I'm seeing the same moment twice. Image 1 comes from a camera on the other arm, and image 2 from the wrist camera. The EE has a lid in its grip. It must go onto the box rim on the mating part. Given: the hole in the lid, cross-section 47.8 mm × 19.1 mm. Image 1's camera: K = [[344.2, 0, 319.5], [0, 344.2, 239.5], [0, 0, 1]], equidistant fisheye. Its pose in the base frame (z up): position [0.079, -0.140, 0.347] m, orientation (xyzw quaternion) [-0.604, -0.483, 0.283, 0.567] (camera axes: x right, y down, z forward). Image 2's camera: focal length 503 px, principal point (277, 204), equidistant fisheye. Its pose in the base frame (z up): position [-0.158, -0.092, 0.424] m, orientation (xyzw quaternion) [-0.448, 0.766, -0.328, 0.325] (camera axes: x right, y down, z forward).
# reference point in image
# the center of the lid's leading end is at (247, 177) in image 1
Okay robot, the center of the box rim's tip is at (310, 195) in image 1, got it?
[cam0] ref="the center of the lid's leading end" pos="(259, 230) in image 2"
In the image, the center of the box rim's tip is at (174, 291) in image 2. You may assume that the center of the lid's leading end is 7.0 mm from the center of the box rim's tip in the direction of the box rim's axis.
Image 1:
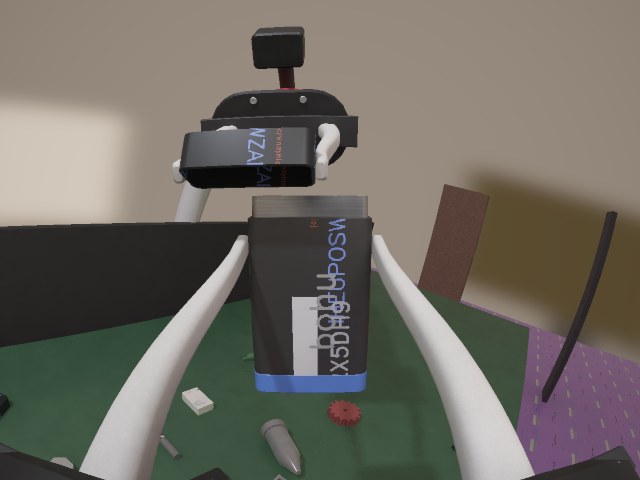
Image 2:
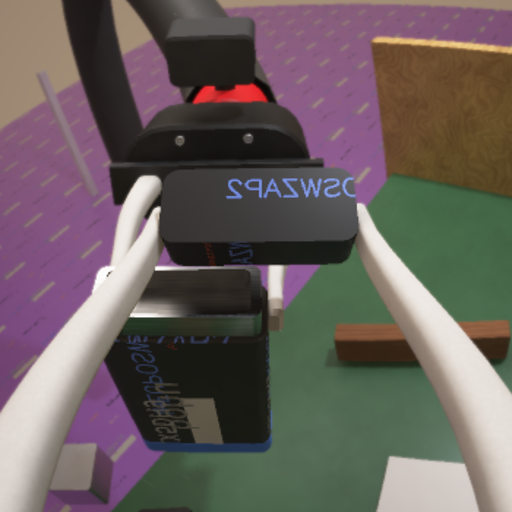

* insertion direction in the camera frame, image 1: [0.00, 0.99, 0.14]

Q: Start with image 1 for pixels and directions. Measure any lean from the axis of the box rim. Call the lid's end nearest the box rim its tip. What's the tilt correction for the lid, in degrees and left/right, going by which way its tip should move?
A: 2° right

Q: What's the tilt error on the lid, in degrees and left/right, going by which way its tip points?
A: 2° left
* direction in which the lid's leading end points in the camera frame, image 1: [0.00, 0.98, -0.21]
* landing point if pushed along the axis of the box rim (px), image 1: (247, 196)

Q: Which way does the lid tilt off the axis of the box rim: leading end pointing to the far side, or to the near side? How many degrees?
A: near side, 20 degrees

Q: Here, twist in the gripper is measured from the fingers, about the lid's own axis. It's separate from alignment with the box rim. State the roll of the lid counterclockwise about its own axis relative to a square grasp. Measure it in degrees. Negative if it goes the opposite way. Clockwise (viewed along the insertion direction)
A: 0
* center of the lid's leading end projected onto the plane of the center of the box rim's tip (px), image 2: (260, 248)

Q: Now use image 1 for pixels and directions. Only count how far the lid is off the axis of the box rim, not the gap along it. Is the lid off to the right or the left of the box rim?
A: It's off to the left.

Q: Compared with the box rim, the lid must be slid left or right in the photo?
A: Right

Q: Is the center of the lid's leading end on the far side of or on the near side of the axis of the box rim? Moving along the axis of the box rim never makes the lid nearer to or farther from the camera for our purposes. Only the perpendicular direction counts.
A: near side

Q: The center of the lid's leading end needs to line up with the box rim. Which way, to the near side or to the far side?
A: far side
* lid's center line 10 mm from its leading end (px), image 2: (258, 212)
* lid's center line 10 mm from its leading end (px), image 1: (249, 153)
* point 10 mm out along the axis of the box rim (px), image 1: (310, 171)

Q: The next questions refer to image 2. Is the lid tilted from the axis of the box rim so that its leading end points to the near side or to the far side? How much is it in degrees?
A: far side, 20 degrees

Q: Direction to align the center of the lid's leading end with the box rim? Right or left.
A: left

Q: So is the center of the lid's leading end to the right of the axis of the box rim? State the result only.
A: yes
